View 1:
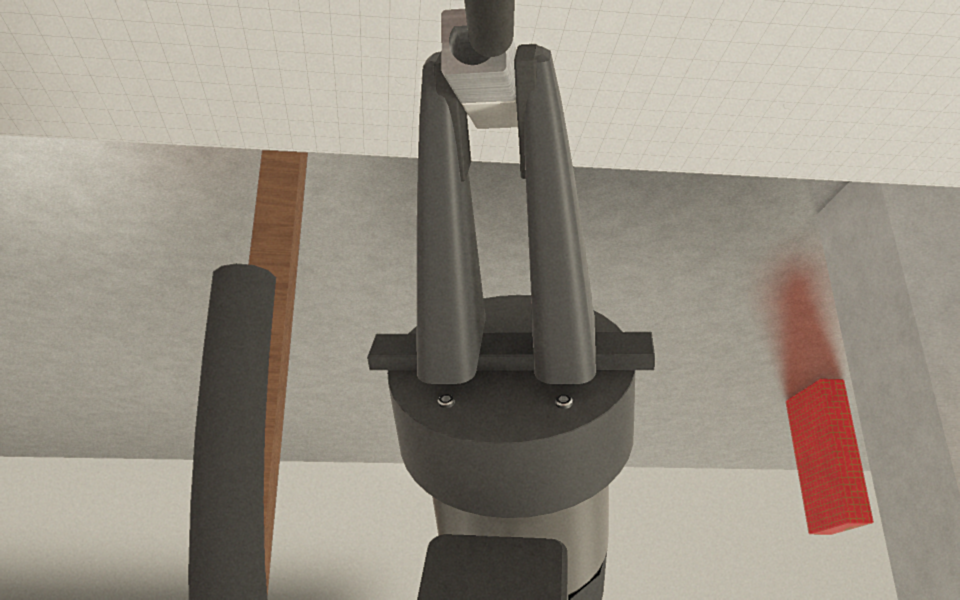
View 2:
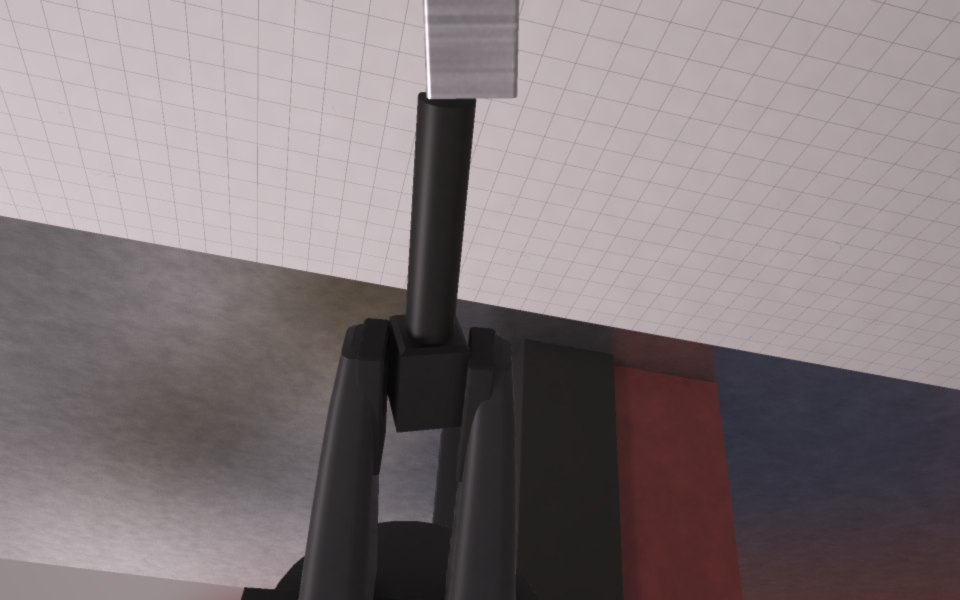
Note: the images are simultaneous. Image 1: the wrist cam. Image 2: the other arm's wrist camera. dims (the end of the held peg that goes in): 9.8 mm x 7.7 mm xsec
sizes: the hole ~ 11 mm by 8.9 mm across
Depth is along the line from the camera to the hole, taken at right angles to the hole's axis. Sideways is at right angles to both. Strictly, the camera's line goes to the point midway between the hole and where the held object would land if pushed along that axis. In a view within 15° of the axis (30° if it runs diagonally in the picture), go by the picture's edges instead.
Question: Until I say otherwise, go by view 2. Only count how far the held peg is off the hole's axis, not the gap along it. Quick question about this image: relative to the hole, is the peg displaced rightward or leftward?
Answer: It's displaced leftward.
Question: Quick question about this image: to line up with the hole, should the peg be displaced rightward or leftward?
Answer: It should be displaced rightward.
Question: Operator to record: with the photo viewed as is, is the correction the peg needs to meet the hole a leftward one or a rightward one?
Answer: Rightward
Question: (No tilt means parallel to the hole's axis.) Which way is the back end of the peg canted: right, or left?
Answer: It's canted left.
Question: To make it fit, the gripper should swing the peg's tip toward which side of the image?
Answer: Left
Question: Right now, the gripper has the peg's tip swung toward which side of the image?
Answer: Right
